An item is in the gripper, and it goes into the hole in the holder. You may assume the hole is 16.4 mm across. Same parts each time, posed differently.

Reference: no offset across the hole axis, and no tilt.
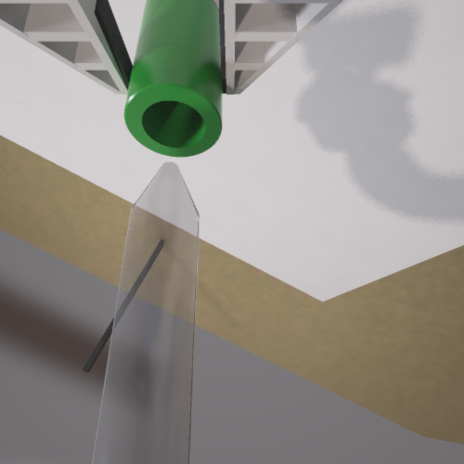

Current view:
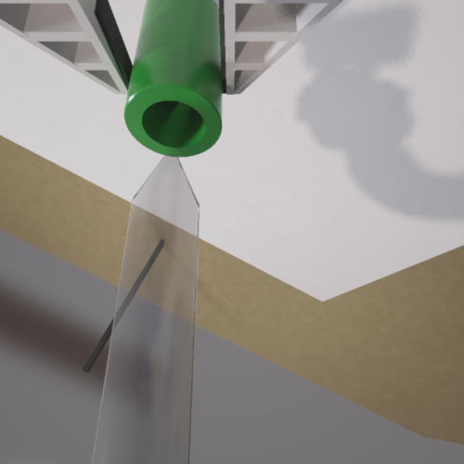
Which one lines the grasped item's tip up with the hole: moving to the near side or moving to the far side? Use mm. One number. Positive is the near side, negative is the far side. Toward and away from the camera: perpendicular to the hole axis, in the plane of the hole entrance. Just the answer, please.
0
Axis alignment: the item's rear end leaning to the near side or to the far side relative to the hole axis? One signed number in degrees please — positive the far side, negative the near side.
0
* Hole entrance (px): (174, 126)
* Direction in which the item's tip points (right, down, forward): [-0.01, -0.90, 0.44]

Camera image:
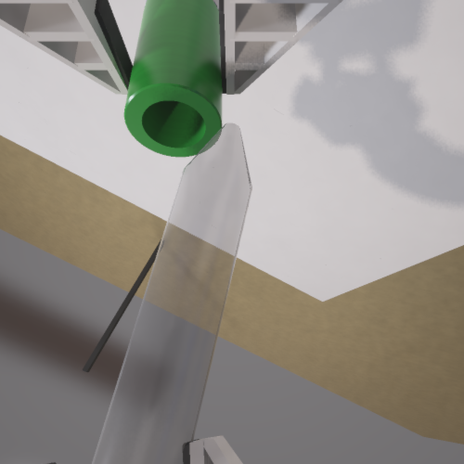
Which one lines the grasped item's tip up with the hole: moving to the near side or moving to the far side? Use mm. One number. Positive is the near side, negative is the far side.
-10
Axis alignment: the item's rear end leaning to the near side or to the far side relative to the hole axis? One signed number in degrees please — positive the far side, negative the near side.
11
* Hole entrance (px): (174, 126)
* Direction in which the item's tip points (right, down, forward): [0.23, -0.93, 0.28]

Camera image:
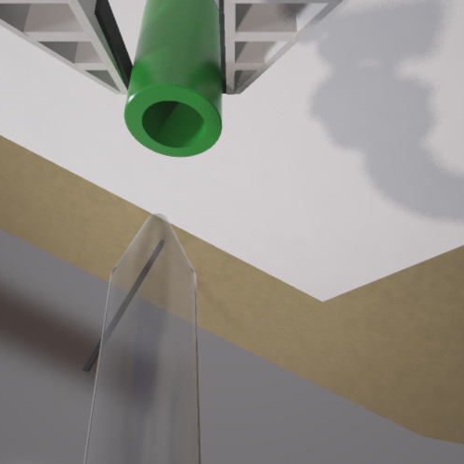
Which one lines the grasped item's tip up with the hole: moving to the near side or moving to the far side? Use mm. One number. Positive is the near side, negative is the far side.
-4
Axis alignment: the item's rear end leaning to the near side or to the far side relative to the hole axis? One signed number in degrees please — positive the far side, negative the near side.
-9
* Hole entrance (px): (174, 126)
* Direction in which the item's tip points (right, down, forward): [-0.09, -0.83, 0.56]

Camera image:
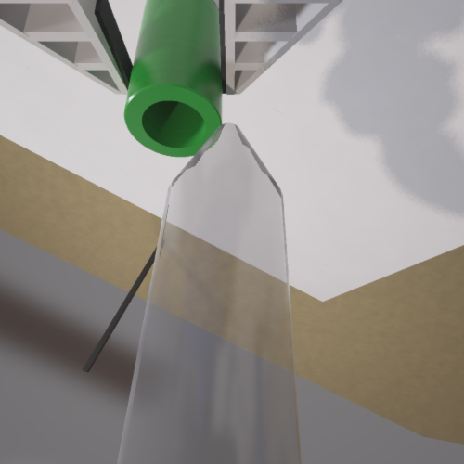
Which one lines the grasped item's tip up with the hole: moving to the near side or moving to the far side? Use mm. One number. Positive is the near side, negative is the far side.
-26
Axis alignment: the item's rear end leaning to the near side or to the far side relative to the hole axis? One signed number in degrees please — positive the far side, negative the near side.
-5
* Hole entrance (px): (174, 126)
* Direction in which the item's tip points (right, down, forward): [0.03, -0.85, 0.52]

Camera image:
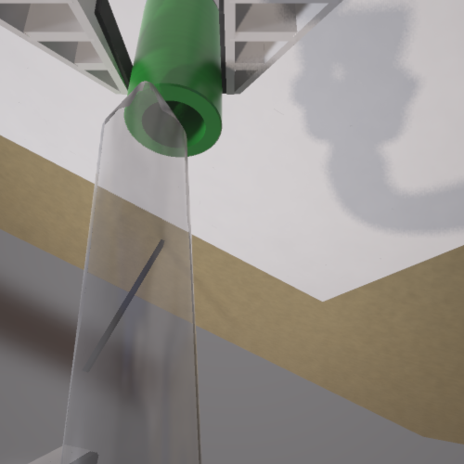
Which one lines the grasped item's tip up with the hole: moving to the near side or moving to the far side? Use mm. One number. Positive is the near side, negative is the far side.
-15
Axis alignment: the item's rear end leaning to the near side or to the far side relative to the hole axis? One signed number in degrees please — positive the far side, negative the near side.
-2
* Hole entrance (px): (174, 126)
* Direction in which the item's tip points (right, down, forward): [-0.10, -0.89, 0.45]

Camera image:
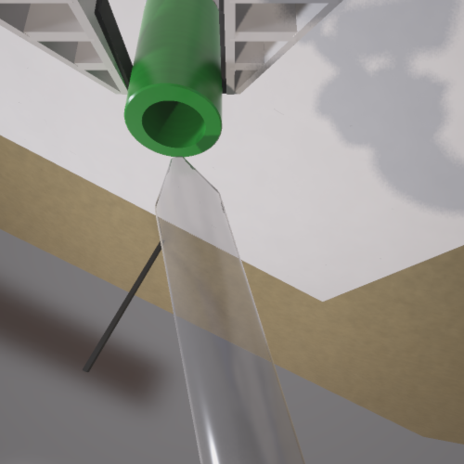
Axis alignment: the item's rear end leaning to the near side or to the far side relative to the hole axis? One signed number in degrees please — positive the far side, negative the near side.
-6
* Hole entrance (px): (174, 126)
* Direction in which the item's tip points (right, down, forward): [-0.26, -0.84, 0.47]

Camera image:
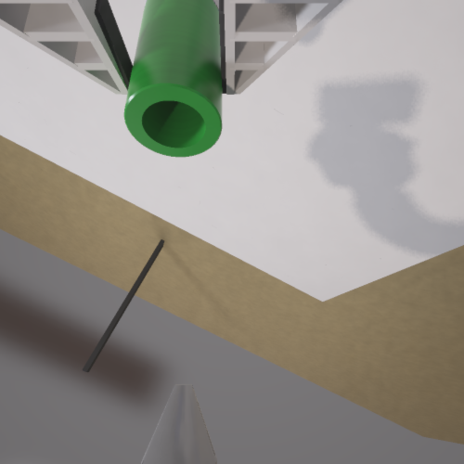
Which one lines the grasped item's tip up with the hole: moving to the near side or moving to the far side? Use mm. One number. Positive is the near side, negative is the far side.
14
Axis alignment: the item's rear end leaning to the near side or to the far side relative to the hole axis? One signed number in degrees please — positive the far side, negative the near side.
2
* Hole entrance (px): (174, 126)
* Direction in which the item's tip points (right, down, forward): [-0.01, -0.91, 0.41]
